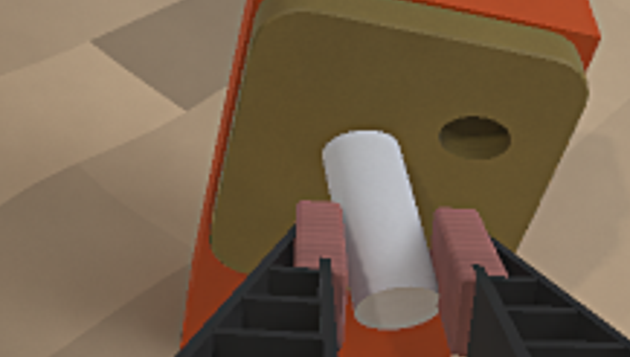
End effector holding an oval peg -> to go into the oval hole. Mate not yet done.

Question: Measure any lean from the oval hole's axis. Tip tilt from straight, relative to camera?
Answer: 3° toward the camera.
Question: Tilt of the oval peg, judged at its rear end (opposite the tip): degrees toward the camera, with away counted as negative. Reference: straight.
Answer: -3°
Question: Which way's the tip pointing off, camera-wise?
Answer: Toward the camera.
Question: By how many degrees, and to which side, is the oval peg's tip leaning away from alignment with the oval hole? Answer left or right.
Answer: 8 degrees, left
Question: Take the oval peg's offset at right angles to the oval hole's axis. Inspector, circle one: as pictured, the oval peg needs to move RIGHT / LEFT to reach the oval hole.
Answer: Right
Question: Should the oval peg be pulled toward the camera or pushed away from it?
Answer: pushed
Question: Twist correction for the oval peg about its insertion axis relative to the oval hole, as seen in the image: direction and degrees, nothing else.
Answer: clockwise 9°
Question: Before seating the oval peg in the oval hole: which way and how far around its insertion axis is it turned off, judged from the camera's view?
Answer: counterclockwise 9°
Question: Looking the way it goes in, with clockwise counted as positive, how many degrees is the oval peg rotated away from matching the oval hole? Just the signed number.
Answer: -9
